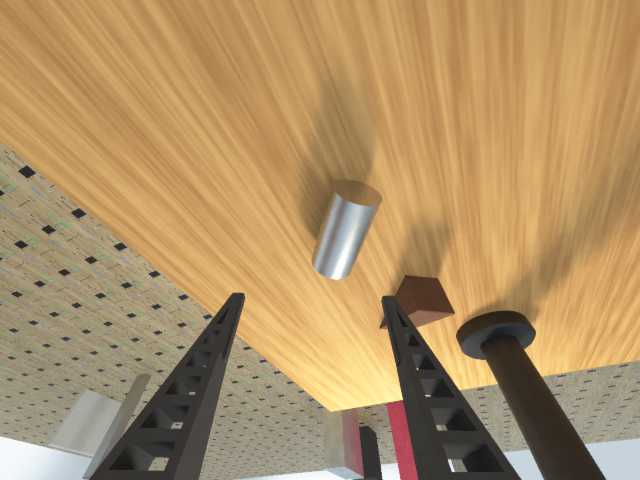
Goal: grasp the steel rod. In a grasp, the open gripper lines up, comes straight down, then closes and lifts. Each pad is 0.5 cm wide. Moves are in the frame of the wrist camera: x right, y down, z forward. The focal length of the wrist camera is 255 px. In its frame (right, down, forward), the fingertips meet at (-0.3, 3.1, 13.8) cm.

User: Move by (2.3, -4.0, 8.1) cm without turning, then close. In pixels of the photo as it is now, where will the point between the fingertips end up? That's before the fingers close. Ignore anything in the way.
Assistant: (343, 229)

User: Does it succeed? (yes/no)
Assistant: yes
